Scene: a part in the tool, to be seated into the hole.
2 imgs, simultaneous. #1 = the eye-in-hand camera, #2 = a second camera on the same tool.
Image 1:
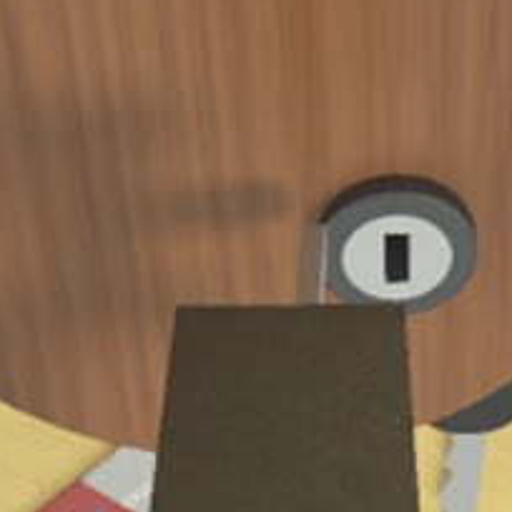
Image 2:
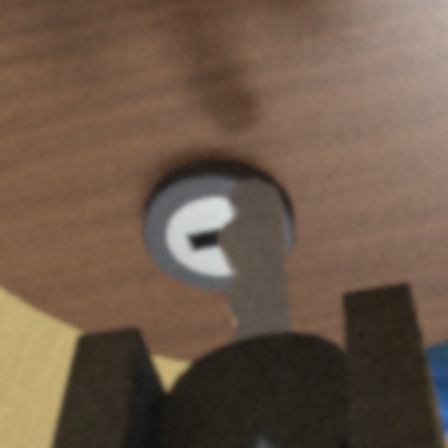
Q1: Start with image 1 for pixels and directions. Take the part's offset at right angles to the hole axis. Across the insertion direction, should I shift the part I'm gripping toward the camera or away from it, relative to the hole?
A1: I should shift it away from the camera.
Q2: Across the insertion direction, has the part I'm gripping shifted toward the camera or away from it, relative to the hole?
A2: It has shifted toward the camera.
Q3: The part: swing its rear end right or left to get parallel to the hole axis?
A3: right
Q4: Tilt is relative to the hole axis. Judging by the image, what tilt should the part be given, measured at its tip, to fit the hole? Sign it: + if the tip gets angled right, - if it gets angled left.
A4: -2°
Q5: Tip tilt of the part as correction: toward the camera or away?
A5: As correction, the tip should be tilted 4° toward the camera.
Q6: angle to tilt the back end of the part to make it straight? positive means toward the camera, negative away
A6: -4°
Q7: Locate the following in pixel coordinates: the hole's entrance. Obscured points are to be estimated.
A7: [397, 258]
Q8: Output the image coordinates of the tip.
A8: [315, 236]
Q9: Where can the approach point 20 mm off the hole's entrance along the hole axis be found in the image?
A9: [404, 372]
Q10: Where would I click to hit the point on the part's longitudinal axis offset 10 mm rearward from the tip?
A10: [311, 287]
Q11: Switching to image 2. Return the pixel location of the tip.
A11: [248, 189]
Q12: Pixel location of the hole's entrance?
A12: [218, 237]
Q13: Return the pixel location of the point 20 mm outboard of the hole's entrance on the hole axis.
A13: [211, 346]
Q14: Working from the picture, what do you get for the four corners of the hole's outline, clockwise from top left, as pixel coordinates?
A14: [185, 234], [244, 222], [250, 240], [192, 251]
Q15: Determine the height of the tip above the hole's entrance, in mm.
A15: 4
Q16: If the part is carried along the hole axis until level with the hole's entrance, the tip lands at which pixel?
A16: [249, 170]
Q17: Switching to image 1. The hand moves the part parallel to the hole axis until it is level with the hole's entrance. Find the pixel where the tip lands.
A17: [315, 216]
